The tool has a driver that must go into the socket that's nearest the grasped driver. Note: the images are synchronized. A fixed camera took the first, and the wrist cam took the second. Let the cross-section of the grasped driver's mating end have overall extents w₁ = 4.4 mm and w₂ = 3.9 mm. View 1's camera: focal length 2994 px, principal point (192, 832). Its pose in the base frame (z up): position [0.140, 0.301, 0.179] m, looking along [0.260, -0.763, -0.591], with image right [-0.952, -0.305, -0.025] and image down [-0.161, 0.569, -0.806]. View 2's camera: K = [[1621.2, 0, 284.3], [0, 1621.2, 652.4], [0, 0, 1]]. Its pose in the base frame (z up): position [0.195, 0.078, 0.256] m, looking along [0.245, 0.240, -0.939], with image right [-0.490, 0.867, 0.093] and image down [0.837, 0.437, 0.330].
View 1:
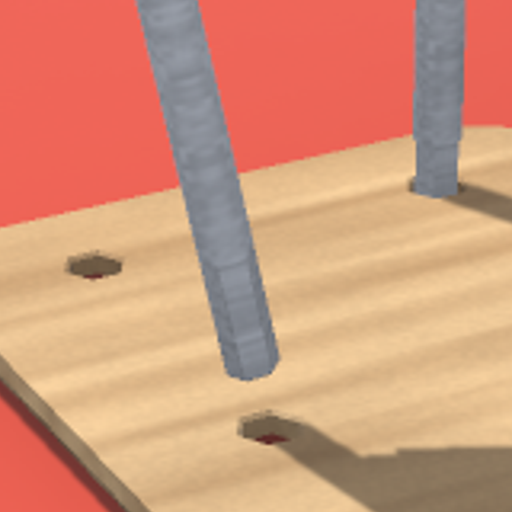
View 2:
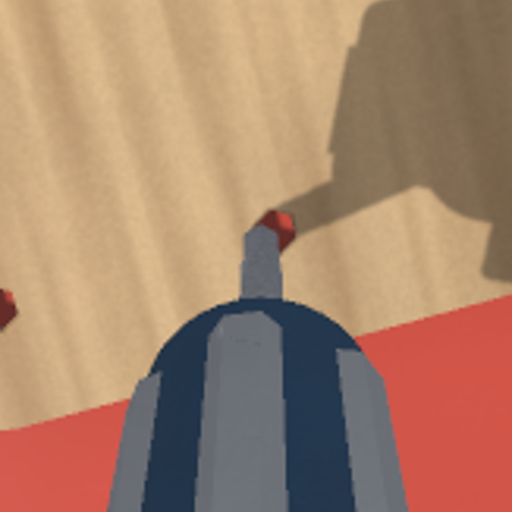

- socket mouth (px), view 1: (270, 426)
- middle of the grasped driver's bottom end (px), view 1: (254, 370)
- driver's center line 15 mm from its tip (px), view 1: (212, 194)
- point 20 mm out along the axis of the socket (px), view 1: (267, 190)
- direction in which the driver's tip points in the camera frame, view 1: [0.22, 0.81, 0.54]
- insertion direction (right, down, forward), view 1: [0.03, 0.81, 0.59]
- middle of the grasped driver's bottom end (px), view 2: (261, 243)
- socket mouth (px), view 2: (275, 232)
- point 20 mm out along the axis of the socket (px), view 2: (292, 249)
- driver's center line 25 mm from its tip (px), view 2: (261, 314)
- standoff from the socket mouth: 4.1 mm
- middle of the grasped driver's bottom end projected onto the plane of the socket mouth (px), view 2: (258, 239)
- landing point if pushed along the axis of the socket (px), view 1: (254, 416)

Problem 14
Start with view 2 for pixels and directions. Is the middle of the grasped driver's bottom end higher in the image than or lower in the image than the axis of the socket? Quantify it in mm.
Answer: 0.8 mm lower

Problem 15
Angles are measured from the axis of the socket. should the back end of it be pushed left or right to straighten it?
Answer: right

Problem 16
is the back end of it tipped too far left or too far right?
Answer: left

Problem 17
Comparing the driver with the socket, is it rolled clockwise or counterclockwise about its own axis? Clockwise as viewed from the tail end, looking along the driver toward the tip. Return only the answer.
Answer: clockwise

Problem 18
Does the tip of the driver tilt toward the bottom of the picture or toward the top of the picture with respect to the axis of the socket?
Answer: up

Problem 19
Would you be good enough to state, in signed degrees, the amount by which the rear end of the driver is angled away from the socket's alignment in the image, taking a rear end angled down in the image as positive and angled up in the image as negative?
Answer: +10.7°

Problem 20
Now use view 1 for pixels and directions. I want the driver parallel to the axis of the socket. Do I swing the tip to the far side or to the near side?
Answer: far side

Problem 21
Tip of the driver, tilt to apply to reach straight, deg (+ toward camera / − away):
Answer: -2.1°
